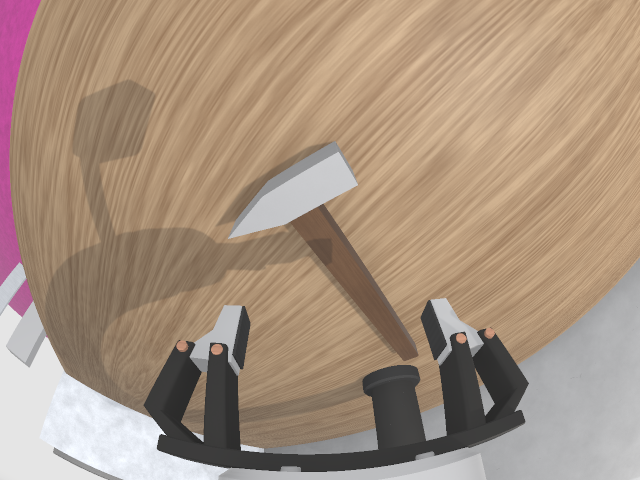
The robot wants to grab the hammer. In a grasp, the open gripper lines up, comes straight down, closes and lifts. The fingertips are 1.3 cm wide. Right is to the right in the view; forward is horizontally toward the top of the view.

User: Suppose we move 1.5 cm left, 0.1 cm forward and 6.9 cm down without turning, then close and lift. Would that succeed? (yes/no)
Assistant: no

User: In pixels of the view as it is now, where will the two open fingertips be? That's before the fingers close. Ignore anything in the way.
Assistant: (244, 226) and (367, 224)

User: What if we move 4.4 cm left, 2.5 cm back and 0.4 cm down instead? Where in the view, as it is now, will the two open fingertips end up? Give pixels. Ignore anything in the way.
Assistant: (184, 331) and (326, 337)

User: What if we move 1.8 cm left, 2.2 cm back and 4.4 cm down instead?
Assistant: (238, 279) and (365, 277)

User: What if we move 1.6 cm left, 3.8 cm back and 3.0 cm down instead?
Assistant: (242, 312) and (368, 311)

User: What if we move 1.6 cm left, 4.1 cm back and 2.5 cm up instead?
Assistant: (230, 394) and (384, 393)

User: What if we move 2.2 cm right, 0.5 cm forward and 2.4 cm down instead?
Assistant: (298, 269) and (449, 264)

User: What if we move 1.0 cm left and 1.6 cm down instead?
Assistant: (234, 288) and (396, 285)

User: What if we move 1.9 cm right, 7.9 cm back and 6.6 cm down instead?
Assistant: (301, 308) and (395, 304)

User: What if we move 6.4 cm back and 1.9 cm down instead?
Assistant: (271, 347) and (389, 343)
